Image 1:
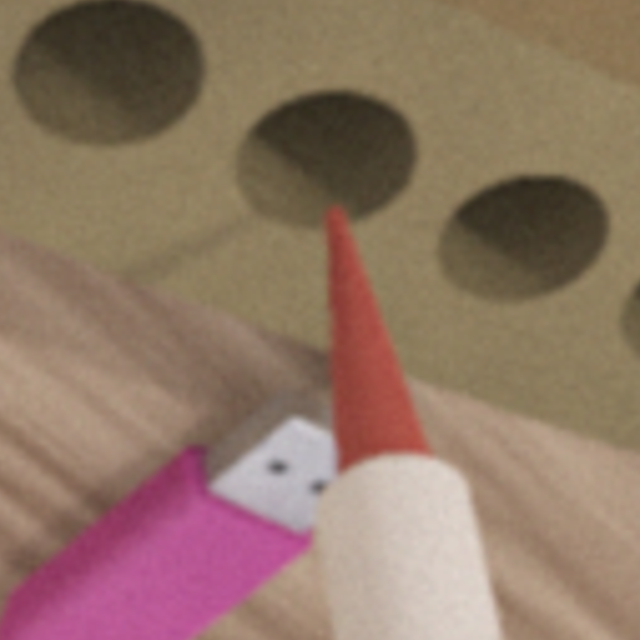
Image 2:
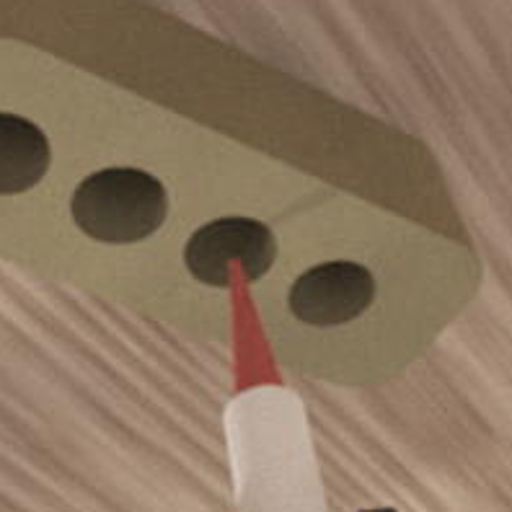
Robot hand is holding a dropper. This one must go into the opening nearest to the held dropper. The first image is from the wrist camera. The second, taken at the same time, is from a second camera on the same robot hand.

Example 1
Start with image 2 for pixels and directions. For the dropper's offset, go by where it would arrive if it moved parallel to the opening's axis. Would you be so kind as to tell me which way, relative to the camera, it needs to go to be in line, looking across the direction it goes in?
Away from the camera
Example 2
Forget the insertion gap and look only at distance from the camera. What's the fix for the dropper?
Move it away from the camera.
